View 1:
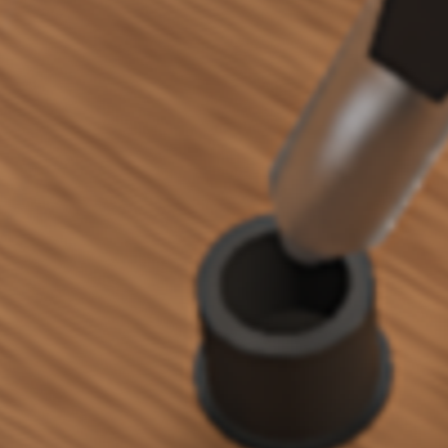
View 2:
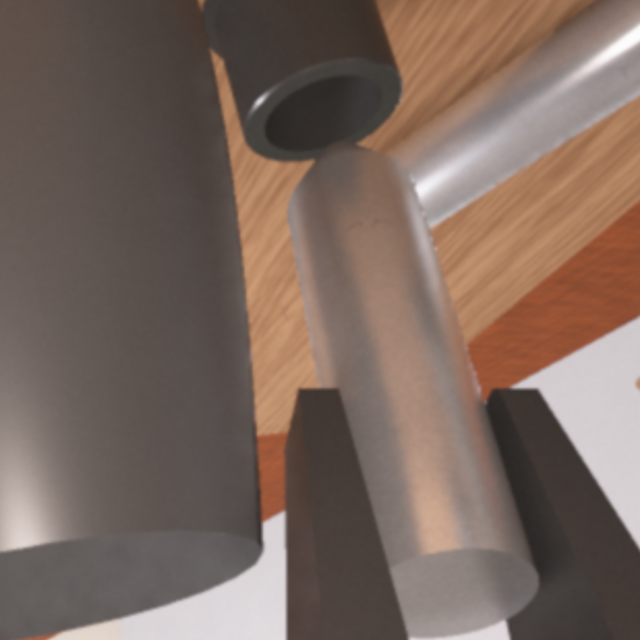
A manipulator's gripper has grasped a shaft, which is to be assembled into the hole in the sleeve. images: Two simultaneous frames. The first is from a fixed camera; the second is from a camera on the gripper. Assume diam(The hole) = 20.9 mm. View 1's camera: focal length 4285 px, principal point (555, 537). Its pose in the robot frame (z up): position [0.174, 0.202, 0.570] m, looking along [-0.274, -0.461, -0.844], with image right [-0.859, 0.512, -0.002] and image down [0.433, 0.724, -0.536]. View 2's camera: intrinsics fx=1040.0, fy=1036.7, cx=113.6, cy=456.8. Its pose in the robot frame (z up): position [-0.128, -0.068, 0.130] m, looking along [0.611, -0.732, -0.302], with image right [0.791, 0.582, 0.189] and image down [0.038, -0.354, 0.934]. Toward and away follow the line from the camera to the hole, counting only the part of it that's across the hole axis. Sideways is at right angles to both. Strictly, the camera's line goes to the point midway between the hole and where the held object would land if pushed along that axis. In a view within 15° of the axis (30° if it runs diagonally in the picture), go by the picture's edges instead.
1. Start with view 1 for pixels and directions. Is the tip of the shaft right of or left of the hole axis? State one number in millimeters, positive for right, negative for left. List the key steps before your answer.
Leading end at (304, 242), hole at (285, 282)
Gap along the axis ≈ 11.5 mm
Pushed straight in, it lands at (307, 286)
Its miss has a component of 22.4 px right
Scale that way ≈ 6.4 px/mm
Offset = 22.4 / 6.4 = 3.5 mm
Answer: +3.5

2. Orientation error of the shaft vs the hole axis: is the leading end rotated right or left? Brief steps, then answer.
Leading end at (304, 242)
30 mm back along its center line: (372, 129)
If it were straight, that would be at (293, 122)
The difference has a component of 78.0 px right
At about 6.74 px/mm, that's 78.0 / 6.74 = 11.6 mm
Its tail end leans asin(11.6 / 30) = 23° that way, so its leading end points left
Answer: Left

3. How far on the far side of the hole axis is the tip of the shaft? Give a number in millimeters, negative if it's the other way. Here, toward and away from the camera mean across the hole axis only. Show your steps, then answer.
View 1: leading end at (304, 242), hole at (285, 282)
View 2: leading end at (339, 159), hole at (323, 115)
Let g be the gap along the axis, d the offset away from view 1's camera, and s the offset to the right in view 1
s ≈ 3.5 mm
In view 1 it looks 5.9 mm out along the axis: 0.59 g + 0.81 d = 5.9
In view 2 it looks 7.8 mm out along the axis: 0.85 g + 0.08 d - 0.53 s = 7.8
Solving: g = 11.5 mm, d = -1.1 mm
Answer: -1.1

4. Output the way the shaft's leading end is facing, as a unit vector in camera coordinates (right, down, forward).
[-0.38, 0.51, 0.77]

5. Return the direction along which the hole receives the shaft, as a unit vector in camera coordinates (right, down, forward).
[0.00, 0.54, 0.84]

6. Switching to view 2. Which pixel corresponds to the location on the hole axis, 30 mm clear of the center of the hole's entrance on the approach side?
(368, 265)

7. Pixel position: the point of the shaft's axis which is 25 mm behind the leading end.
(364, 257)

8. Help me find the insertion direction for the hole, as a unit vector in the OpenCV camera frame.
[-0.19, -0.93, 0.30]

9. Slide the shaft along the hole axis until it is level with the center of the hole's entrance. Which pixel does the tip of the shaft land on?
(322, 103)

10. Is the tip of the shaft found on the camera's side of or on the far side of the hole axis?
Camera's side

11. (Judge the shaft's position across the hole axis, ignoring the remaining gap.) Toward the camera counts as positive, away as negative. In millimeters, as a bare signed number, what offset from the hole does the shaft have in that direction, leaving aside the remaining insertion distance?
3.6

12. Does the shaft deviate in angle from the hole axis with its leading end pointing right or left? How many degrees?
2° right

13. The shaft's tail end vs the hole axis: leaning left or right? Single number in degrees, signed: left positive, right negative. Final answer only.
+2
